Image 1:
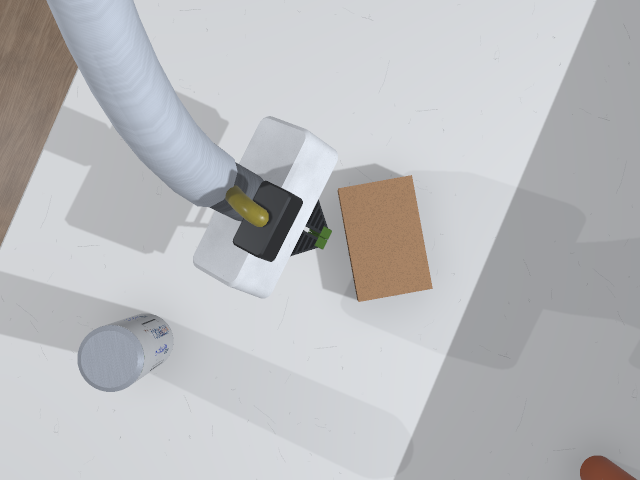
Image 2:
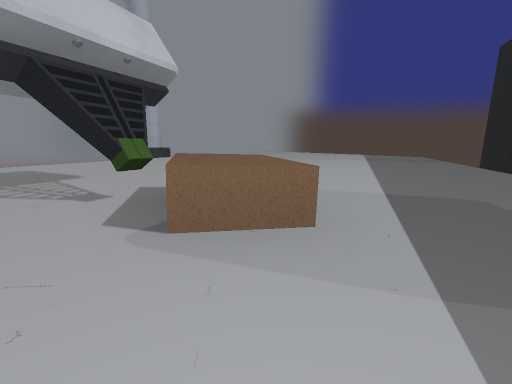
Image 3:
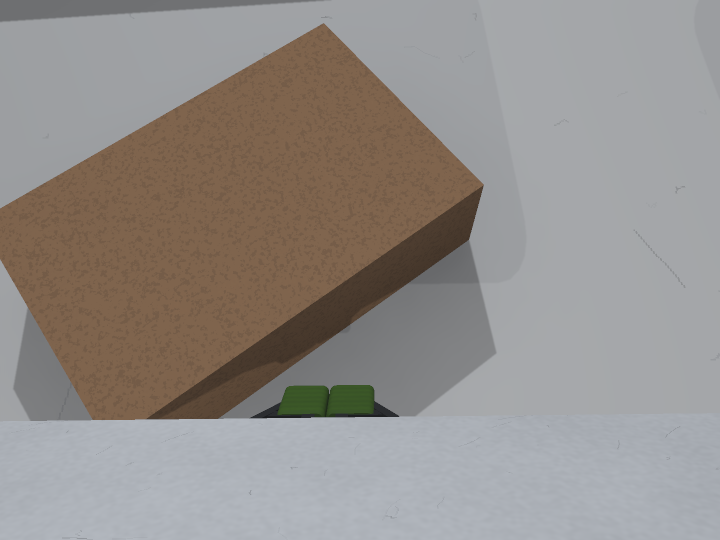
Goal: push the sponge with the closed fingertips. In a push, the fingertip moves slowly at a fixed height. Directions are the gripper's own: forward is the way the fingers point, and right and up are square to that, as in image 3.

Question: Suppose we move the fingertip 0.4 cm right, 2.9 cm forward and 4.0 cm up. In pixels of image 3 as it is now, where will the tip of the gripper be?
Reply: [348, 222]

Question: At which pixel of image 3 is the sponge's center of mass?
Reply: [242, 231]

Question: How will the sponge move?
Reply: It slides, and turns counterclockwise by about 20° (seen from above).

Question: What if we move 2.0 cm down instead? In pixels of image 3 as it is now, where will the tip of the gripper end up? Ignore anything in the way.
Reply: [332, 496]
